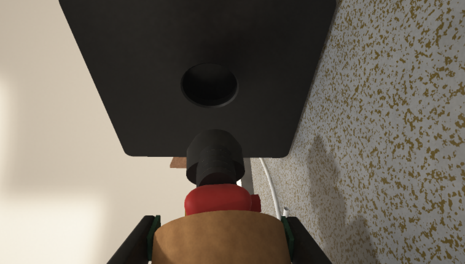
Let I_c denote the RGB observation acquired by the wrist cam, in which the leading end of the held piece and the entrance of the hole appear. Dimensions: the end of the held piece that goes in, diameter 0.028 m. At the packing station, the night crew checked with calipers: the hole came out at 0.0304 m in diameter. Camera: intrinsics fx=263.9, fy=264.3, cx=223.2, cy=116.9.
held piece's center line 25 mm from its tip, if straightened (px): (212, 185)
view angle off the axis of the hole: 40°
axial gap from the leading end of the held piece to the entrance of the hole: 26.8 mm
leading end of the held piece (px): (213, 141)
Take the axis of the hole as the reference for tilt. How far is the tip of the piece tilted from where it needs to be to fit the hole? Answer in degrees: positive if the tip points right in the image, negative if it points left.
-5°
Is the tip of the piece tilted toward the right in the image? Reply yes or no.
no
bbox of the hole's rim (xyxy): [182, 64, 237, 107]
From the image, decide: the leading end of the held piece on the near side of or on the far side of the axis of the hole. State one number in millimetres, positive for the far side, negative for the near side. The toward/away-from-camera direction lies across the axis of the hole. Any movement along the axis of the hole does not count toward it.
+14.2
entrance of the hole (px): (209, 87)
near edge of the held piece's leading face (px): (214, 129)
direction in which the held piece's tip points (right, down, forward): [-0.07, -0.76, 0.65]
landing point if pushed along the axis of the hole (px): (215, 106)
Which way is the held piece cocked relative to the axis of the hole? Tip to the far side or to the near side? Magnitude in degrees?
2° to the near side
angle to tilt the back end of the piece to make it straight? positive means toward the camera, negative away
+2°
